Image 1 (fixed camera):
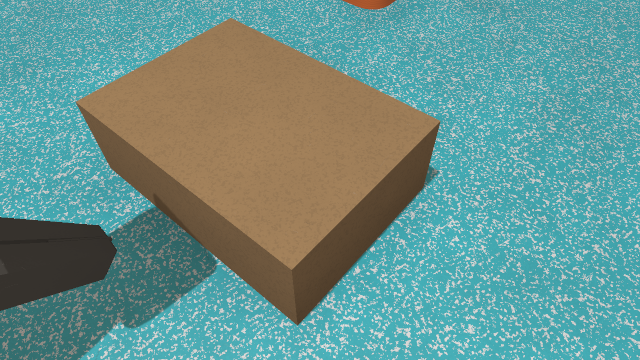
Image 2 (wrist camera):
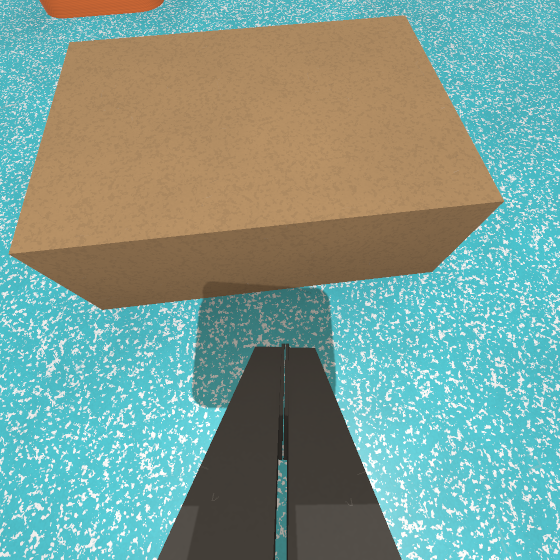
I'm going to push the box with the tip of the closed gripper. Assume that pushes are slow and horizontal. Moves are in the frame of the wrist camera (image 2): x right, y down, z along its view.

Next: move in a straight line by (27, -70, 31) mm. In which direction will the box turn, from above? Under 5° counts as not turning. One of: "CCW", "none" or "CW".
CCW

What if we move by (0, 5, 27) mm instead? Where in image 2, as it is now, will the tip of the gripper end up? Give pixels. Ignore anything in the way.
(283, 355)

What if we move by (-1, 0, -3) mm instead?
(279, 366)

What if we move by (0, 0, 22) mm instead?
(283, 346)

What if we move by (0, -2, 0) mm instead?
(284, 356)

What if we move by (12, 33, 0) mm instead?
(328, 476)

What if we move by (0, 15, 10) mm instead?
(284, 403)
